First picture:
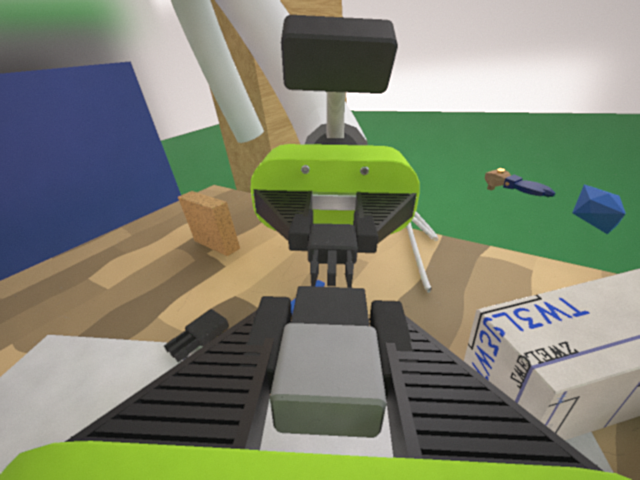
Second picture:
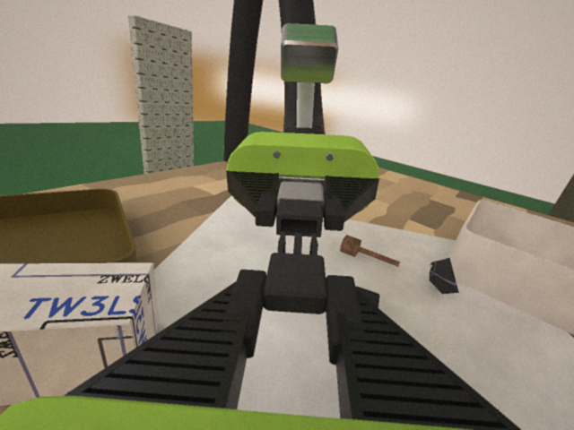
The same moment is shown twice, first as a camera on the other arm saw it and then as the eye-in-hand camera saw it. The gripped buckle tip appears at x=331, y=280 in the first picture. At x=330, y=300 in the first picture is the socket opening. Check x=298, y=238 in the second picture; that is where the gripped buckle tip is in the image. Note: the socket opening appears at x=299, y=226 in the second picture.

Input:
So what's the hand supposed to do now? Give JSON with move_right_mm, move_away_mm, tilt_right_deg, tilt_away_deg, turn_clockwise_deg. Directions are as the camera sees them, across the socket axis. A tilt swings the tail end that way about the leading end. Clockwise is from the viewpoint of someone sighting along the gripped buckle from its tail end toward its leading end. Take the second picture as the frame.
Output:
{"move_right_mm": 0.0, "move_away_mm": 0.0, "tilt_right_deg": 0, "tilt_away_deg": 0, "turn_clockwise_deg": 0}
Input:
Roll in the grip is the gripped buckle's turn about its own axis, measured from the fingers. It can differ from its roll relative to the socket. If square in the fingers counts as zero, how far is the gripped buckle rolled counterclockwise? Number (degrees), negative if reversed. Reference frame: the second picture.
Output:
0.0
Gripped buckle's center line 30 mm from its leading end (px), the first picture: x=332, y=241
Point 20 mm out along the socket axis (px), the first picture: x=331, y=267
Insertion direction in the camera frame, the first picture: [-0.05, 0.50, -0.86]
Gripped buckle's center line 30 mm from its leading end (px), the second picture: x=295, y=284
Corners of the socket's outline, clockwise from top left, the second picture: x=280, y=218, x=318, y=220, x=317, y=233, x=280, y=231
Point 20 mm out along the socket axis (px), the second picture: x=297, y=249
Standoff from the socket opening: 11.4 mm
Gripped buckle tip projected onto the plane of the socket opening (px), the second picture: x=299, y=226
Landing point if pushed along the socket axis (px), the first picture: x=330, y=300
